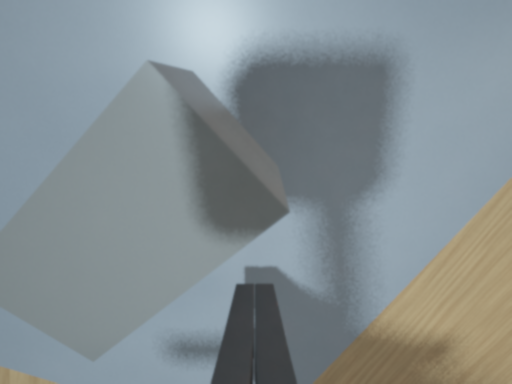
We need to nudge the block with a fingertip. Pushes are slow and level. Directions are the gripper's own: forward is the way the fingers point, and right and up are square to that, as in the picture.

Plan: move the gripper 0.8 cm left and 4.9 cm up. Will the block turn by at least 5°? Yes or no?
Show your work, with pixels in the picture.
The push goes from [254, 299] to [224, 143].
In the picture, it goes mostly up.
The center of mass is at [143, 214]. Projected to the push's height, it's at [148, 209].
The push's line passes right of the center of mass.
Pushing up, right of the center of mass, turns it counterclockwise.
Answer: Yes

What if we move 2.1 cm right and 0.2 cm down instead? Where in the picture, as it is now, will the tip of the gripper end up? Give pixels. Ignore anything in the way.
[319, 305]

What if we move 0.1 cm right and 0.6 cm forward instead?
[258, 285]
